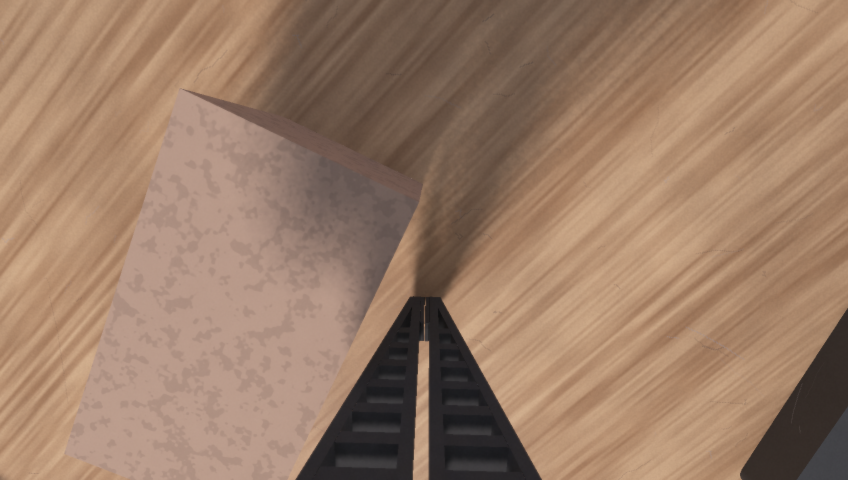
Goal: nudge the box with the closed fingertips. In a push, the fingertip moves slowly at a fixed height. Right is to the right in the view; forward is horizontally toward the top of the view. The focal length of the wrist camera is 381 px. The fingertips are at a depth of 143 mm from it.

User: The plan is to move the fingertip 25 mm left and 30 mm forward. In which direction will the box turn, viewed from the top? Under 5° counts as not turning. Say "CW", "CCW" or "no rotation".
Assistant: CCW

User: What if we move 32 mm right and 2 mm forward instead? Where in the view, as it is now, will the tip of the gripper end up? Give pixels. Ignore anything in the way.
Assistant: (510, 299)
